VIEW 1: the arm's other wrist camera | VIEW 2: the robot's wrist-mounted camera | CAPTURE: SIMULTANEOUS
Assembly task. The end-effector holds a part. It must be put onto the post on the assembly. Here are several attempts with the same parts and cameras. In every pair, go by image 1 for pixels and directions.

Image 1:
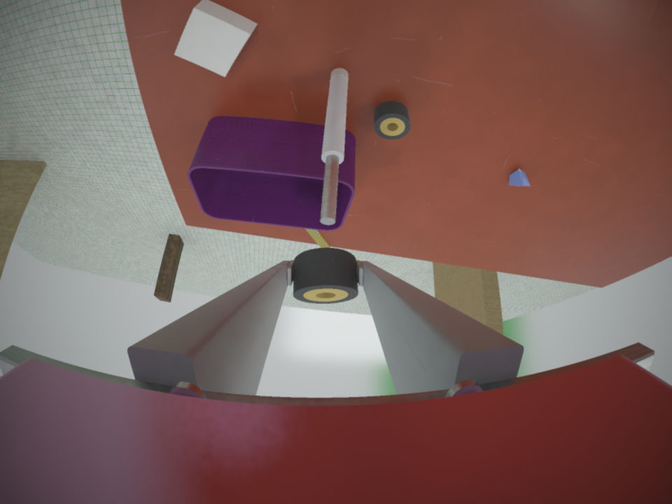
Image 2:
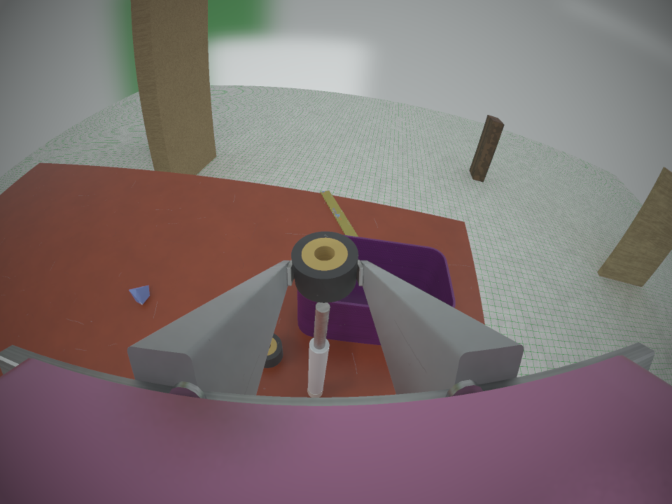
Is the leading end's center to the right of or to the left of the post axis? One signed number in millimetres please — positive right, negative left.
0
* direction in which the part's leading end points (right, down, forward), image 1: [-0.04, -0.91, 0.42]

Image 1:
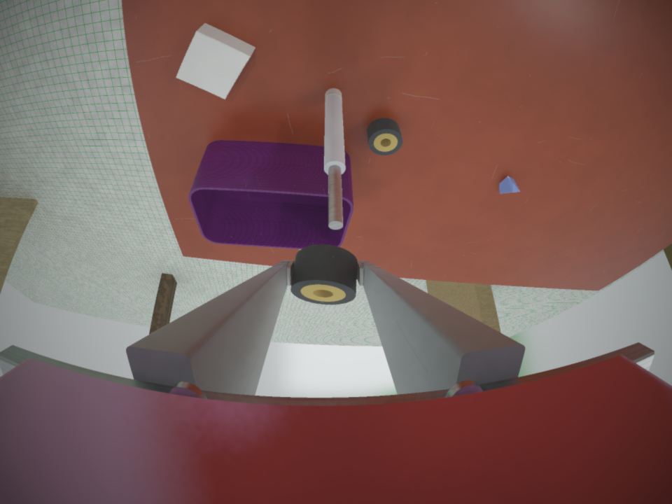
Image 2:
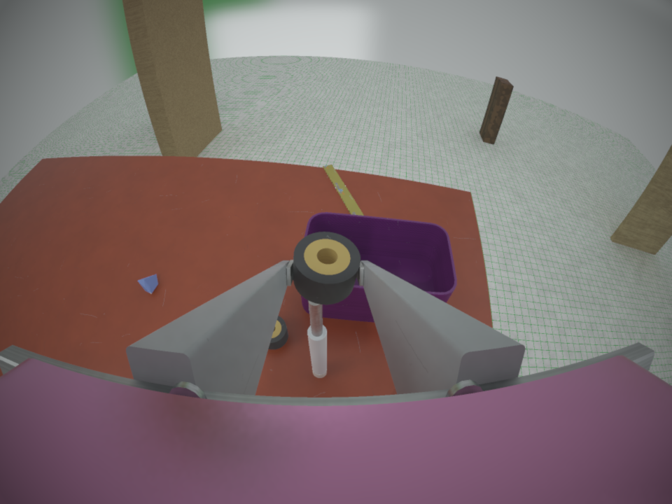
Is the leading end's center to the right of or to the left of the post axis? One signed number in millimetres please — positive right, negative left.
-5
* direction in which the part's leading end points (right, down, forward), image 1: [0.07, -0.87, 0.49]

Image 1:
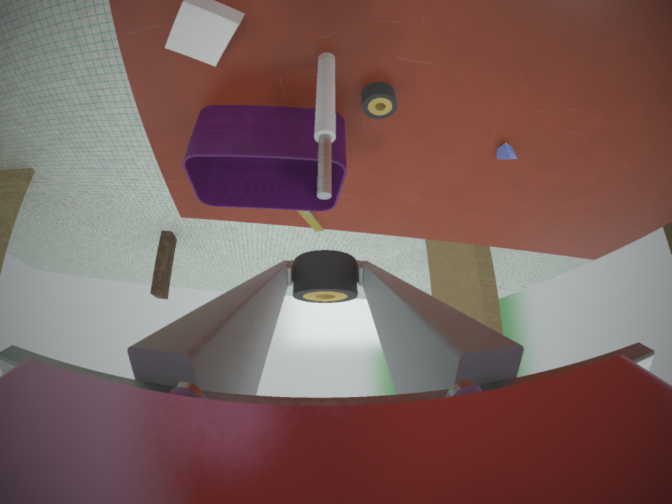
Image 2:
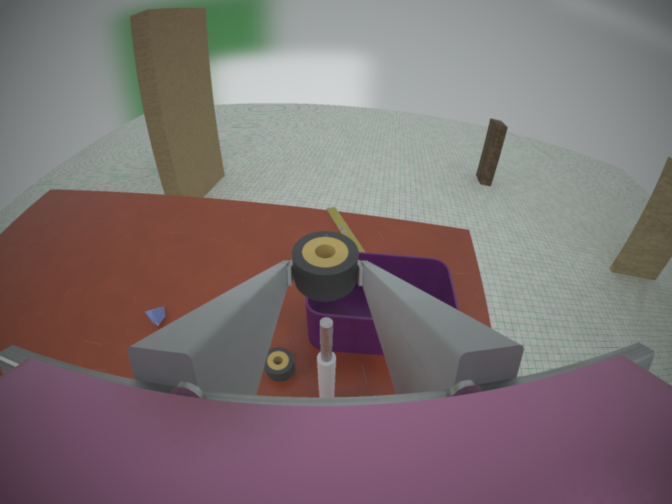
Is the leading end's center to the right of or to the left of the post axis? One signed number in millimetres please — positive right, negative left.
+1
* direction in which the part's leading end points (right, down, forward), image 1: [-0.02, -0.93, 0.36]
